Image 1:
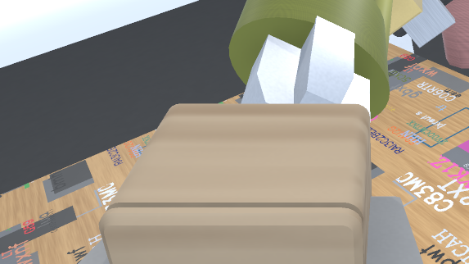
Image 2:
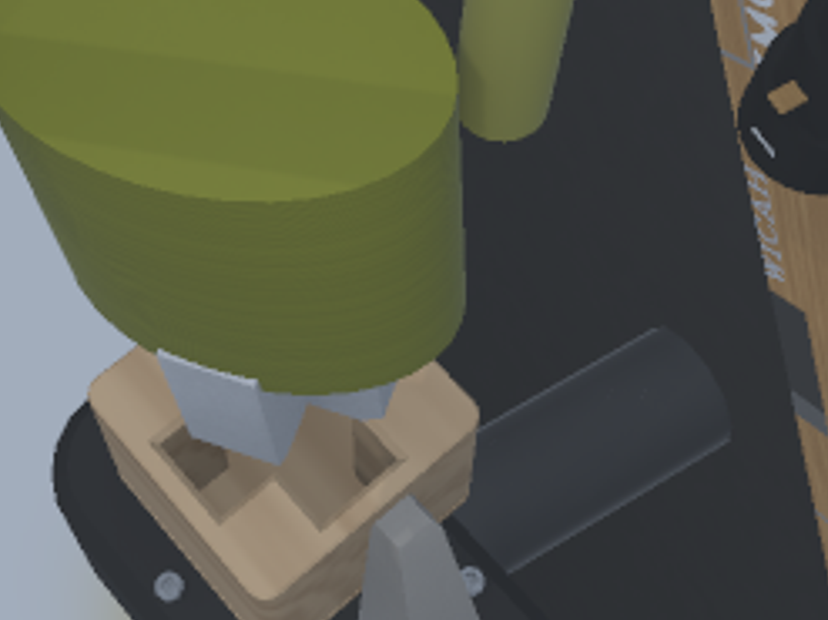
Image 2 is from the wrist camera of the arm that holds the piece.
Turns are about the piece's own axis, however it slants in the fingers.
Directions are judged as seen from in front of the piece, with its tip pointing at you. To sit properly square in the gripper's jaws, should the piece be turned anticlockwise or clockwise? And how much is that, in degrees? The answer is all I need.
22.6 deg clockwise

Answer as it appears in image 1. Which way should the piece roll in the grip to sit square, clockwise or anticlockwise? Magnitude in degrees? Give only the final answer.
22.6 deg clockwise

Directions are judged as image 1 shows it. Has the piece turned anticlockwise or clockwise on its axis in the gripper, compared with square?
Anticlockwise

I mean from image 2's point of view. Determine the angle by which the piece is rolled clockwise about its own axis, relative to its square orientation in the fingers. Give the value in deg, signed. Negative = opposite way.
+22.6
